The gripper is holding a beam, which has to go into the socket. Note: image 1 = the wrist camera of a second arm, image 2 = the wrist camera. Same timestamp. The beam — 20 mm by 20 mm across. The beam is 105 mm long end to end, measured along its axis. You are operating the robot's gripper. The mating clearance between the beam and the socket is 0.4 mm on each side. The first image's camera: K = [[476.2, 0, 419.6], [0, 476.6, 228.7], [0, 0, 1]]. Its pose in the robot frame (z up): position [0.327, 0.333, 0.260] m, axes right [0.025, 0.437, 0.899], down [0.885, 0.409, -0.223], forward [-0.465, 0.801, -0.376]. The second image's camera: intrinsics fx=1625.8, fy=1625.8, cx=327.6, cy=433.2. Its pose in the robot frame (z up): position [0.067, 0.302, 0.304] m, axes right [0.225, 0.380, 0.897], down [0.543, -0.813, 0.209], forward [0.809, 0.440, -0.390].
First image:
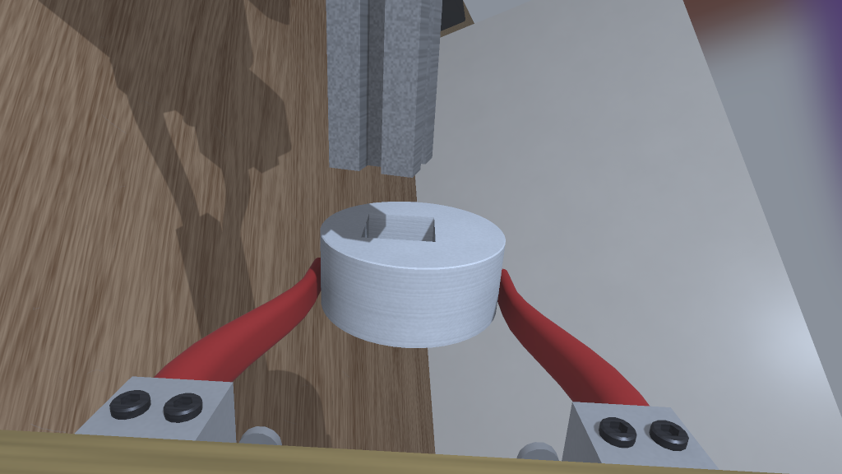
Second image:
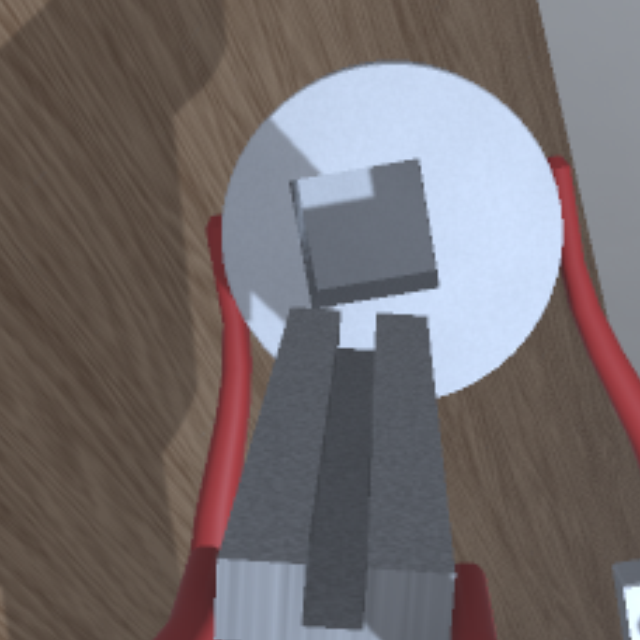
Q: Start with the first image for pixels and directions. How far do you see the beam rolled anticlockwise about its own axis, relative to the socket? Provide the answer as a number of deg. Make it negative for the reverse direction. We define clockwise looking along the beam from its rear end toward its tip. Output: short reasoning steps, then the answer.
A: Across its tip, its midline runs from (345, 157) to (423, 166)
Matched to the socket, that would run from (343, 159) to (424, 164)
So it's rolled about 13° clockwise
=> -13
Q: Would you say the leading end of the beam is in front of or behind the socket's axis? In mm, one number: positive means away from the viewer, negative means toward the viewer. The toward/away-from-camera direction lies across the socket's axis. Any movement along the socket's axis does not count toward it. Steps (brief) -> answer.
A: Tip at (383, 162), socket at (400, 226)
Gap along the axis ≈ 23.2 mm
Pushed straight in, it lands at (380, 249)
Its miss has a component of 23.1 px toward the viewer
Scale that way ≈ 1.32 px/mm
Offset = 23.1 / 1.32 = 17.5 mm
=> -17.5
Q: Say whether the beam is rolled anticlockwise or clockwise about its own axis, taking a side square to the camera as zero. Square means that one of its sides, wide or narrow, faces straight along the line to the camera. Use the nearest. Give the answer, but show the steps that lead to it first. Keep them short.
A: Across its tip, its midline runs from (345, 157) to (423, 166)
Square to the camera, that would run from (342, 160) to (424, 163)
So it's rolled about 18° clockwise
=> Clockwise
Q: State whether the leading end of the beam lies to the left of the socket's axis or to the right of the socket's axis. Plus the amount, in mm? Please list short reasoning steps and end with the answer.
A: Tip at (383, 162), socket at (400, 226)
Gap along the axis ≈ 23.2 mm
Pushed straight in, it lands at (380, 249)
Its miss has a component of 18.5 px to the left
Scale that way ≈ 3.57 px/mm
Offset = 18.5 / 3.57 = 5.2 mm
=> Left, 5.2 mm
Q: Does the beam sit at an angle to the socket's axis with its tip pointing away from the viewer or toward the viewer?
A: Away
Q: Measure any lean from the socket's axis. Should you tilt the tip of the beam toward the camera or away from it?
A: toward
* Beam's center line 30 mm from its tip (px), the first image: (387, 30)
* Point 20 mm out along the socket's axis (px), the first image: (403, 160)
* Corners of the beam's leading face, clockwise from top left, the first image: (329, 167), (359, 149), (432, 157), (412, 177)
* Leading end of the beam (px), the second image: (354, 377)
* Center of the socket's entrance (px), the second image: (364, 234)
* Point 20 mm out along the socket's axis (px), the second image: (363, 251)
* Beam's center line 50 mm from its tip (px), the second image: (345, 480)
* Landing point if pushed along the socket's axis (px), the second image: (357, 348)
